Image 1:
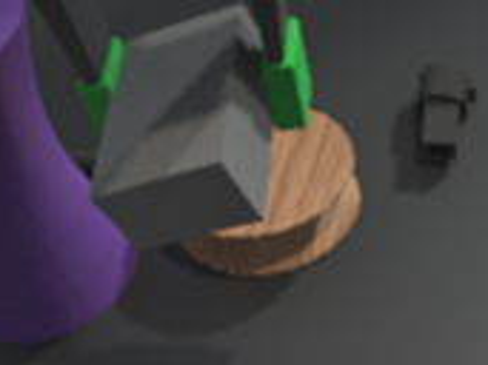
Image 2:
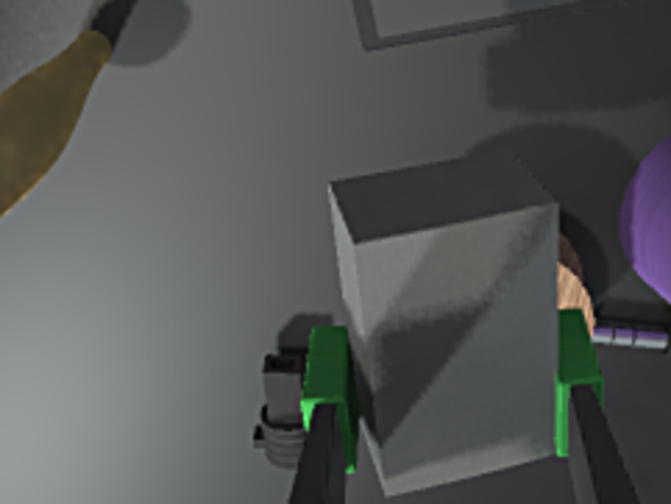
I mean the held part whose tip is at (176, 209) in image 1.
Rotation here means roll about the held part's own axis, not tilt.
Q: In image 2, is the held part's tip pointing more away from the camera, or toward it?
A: Toward

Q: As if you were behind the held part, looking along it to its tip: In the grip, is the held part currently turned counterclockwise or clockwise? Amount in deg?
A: Clockwise, 14°

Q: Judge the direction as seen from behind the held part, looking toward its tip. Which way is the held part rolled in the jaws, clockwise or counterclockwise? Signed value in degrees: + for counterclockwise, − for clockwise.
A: -14
